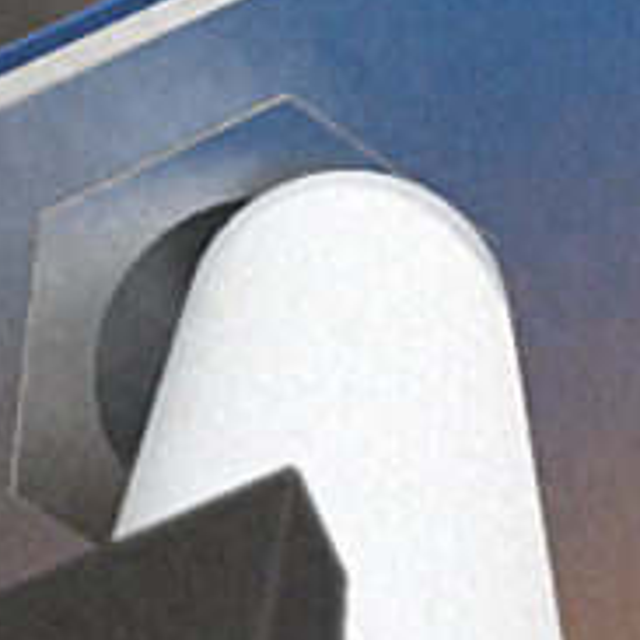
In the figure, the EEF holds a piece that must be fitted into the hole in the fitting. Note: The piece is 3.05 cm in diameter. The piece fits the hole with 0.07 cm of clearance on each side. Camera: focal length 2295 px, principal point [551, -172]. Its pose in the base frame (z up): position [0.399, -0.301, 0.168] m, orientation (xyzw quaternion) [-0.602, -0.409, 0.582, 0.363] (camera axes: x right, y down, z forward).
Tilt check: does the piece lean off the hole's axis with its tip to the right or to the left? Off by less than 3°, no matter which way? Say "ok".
right
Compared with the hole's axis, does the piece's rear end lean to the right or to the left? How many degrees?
13° left
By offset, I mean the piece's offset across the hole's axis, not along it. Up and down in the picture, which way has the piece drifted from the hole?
Up
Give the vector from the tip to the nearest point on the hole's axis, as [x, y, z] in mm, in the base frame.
[2.6, -7.5, -0.5]
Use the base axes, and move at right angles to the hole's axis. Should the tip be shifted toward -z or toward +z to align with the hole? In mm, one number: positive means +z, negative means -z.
-0.5
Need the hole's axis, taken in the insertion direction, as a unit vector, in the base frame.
[-0.94, -0.33, 0.00]
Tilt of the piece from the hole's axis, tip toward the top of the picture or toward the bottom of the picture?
up
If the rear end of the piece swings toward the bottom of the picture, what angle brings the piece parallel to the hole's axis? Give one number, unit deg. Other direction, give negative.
-9
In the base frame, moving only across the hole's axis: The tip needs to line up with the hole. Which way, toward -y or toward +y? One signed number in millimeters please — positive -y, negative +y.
7.5
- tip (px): [347, 330]
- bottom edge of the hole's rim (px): [260, 532]
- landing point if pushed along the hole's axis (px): [334, 320]
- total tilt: 16°
